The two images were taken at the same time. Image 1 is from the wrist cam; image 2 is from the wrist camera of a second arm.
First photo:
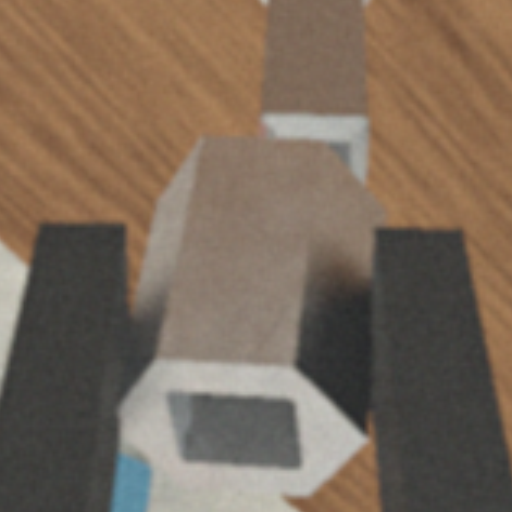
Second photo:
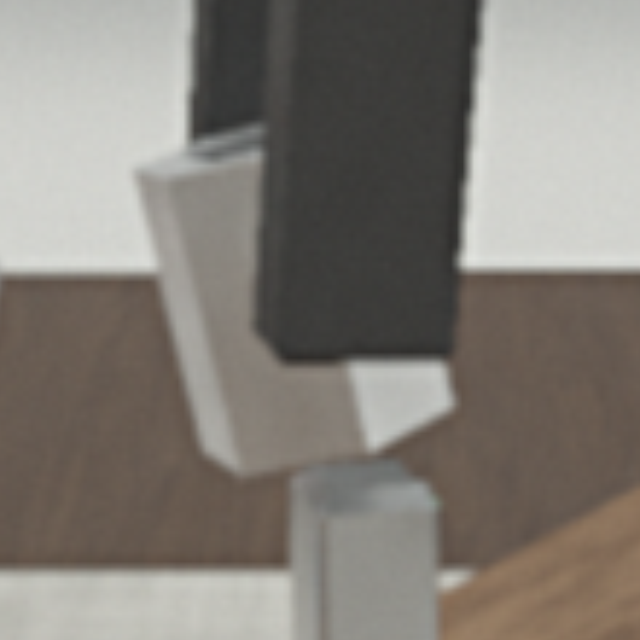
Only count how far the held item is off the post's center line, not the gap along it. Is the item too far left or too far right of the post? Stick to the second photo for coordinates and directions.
left

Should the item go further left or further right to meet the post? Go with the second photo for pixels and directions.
right

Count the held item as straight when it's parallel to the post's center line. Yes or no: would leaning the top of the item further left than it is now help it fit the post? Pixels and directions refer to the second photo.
no

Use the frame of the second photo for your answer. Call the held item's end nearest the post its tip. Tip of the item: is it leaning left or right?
Right.

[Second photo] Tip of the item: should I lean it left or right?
Left.

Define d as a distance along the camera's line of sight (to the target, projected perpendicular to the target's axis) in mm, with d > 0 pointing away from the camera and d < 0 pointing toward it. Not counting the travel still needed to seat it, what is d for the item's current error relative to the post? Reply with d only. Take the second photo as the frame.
4

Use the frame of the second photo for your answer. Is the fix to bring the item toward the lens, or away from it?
Toward the lens, 4 mm.

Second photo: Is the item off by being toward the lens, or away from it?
Away from the lens, 4 mm.
